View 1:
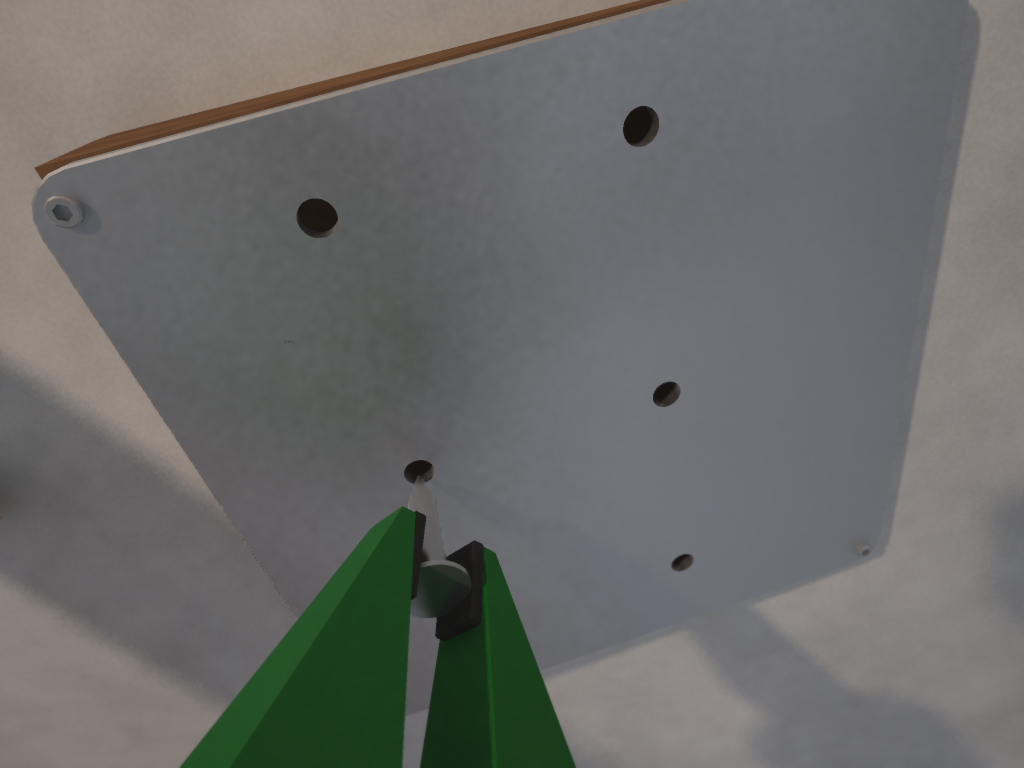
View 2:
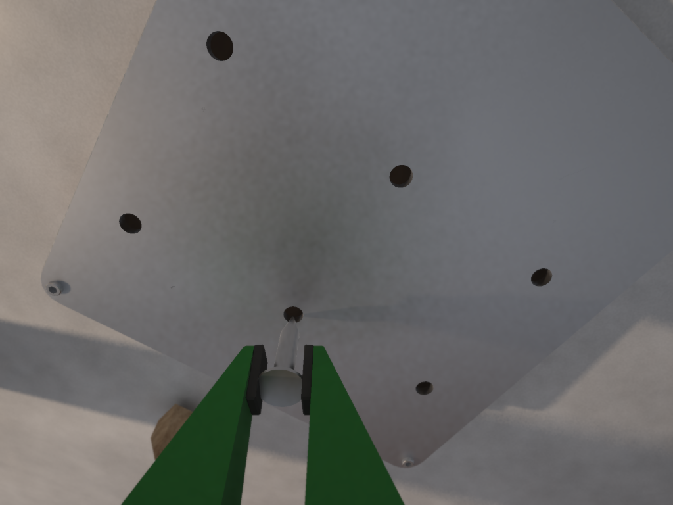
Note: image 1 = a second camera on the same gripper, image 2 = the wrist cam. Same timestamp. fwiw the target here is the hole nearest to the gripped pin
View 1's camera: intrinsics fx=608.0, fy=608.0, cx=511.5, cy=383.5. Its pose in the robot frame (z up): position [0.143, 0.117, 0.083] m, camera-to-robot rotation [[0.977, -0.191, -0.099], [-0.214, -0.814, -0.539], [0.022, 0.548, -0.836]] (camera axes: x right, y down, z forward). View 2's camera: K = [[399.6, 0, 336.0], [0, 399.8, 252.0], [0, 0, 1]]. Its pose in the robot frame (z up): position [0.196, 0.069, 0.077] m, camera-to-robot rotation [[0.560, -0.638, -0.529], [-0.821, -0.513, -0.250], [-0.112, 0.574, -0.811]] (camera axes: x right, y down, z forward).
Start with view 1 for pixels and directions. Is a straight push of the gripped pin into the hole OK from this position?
Yes. It's lined up and straight, so push it straight in.
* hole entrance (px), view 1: [419, 472]
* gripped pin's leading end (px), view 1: [419, 476]
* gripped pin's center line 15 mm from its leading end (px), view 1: [425, 528]
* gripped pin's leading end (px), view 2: [292, 317]
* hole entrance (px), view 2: [293, 314]
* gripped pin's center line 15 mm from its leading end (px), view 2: [287, 349]
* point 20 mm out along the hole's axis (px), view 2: [286, 357]
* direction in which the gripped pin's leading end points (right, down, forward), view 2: [0.00, -0.44, 0.90]
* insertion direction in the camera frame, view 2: [0.00, -0.44, 0.90]
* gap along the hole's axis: 1.2 mm
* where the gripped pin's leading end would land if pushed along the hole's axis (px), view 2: [293, 315]
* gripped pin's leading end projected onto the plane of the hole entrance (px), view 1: [418, 473]
